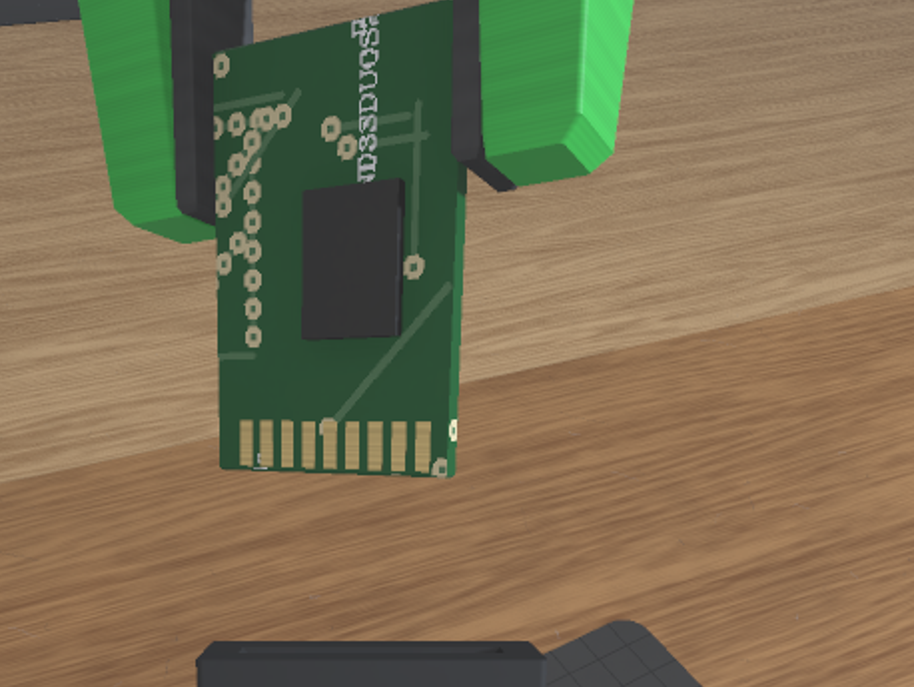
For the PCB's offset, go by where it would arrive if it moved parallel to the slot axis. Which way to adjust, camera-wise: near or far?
Far.
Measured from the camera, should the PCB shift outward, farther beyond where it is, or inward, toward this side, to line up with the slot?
Outward
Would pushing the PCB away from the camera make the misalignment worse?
No
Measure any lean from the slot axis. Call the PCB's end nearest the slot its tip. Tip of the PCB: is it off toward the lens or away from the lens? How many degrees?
Away from the lens, 2°
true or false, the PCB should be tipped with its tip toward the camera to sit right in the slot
true
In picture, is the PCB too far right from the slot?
No
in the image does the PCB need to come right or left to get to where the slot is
right
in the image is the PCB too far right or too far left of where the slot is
too far left
